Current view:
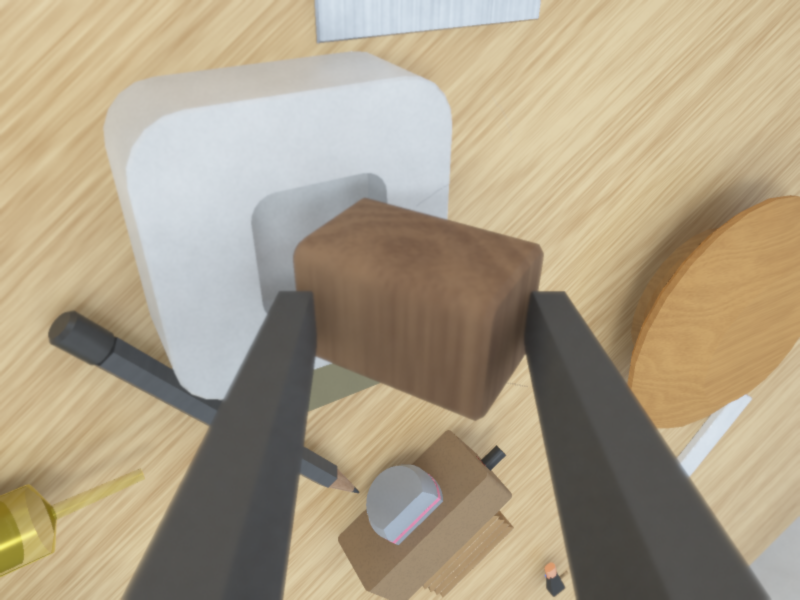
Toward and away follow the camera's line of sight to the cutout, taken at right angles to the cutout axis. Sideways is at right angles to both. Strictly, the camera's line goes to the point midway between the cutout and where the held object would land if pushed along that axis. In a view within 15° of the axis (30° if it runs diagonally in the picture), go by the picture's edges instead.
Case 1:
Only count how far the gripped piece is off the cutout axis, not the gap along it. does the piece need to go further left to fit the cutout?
no
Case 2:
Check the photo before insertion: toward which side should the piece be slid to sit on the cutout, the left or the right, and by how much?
The right, 2 mm
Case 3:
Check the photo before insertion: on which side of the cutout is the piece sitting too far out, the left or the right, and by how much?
The left, 2 mm
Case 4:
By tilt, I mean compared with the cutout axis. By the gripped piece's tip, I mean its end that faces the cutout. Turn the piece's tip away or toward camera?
away
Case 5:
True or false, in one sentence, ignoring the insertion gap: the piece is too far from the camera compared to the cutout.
True, it is too far from the camera.
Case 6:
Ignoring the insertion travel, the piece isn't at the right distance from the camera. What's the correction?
Bring it closer to the camera.
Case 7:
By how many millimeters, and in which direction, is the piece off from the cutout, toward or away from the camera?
1 mm away from the camera
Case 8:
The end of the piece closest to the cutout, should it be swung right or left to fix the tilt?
It should be swung right.
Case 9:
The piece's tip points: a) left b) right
a
